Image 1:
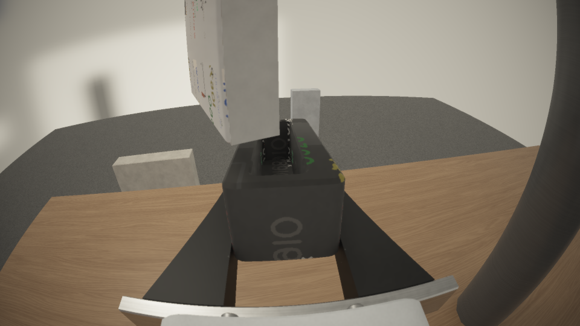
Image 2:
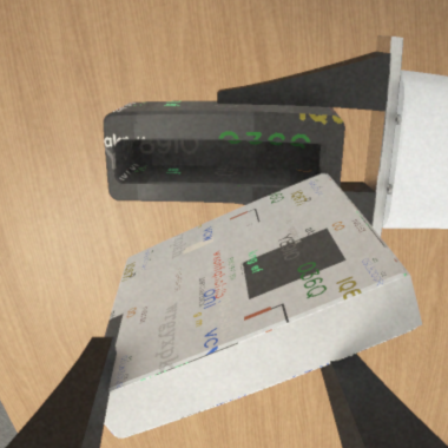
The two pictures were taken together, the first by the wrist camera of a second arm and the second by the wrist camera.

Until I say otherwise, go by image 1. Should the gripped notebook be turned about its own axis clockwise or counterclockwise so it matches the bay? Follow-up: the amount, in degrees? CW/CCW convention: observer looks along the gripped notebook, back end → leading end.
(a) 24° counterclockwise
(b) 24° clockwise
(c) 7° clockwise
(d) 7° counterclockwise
b
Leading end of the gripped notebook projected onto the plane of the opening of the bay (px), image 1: [225, 144]
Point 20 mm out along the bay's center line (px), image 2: [212, 175]
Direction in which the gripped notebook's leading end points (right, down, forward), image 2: [-0.06, -0.52, 0.85]
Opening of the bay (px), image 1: [276, 137]
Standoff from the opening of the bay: 17.9 mm
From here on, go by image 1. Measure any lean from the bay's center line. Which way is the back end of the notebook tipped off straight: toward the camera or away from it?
The back end is tipped toward the camera.
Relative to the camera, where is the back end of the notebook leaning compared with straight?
Toward the camera
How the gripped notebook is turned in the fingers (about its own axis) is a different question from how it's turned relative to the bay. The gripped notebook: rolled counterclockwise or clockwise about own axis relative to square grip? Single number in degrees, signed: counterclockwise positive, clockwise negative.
+24
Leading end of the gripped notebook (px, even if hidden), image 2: [231, 233]
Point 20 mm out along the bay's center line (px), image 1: [274, 97]
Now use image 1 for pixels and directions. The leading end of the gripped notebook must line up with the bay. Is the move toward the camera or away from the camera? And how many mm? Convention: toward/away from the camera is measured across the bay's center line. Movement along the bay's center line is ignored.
Away, 4.8 mm
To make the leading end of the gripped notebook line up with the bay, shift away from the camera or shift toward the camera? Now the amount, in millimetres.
Away, 4.8 mm
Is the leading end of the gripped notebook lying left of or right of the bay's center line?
Left
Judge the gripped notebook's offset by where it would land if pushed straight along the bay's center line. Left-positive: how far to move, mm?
-24.6 mm
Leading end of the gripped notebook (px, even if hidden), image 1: [221, 106]
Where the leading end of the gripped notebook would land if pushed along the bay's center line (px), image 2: [235, 217]
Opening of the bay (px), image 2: [218, 162]
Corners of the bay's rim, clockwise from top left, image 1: [261, 121], [289, 119], [307, 172], [249, 175]
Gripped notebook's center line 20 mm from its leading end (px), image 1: [217, 62]
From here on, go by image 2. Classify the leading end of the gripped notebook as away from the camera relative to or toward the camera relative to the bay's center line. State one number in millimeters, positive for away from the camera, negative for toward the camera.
+21.1
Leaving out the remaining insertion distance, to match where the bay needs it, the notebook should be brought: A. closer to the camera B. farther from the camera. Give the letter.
A
